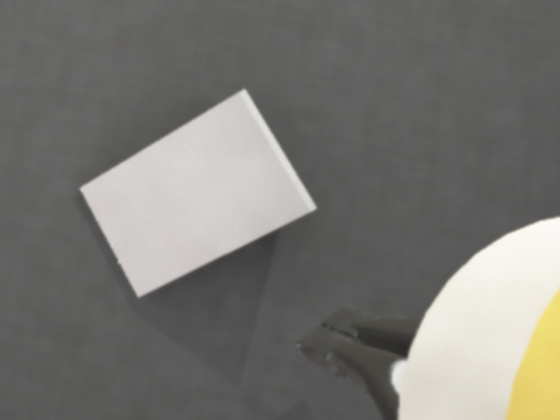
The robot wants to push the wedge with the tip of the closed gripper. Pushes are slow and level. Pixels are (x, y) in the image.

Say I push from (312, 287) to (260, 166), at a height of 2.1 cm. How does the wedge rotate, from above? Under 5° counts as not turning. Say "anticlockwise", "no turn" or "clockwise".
anticlockwise
